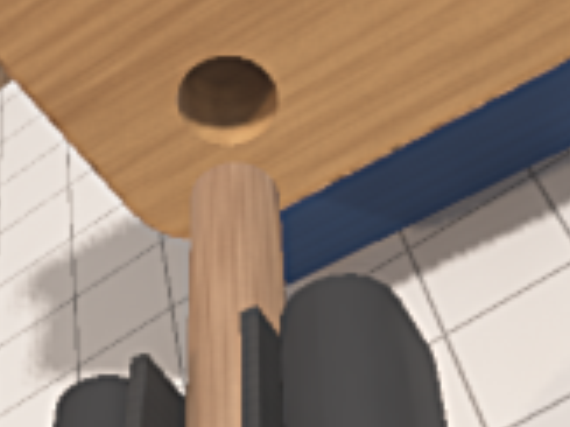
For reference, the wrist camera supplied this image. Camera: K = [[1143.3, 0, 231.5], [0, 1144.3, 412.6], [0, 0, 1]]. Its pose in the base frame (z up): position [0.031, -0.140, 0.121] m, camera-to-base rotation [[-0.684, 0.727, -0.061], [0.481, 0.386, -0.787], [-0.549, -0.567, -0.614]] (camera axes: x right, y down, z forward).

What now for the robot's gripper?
It's lined up and straight, so push it straight in.

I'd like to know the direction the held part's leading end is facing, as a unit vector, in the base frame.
[-0.57, -0.82, 0.01]

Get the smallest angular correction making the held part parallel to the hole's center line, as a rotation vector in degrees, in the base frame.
[0, 0, 0]
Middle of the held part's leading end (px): x=235, y=199
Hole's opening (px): x=227, y=101
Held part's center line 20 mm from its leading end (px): x=237, y=310
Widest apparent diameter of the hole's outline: 102 px
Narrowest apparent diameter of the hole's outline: 89 px
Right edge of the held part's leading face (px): x=279, y=198
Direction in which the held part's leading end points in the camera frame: [-0.01, -0.74, 0.68]
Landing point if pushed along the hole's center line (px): x=234, y=105
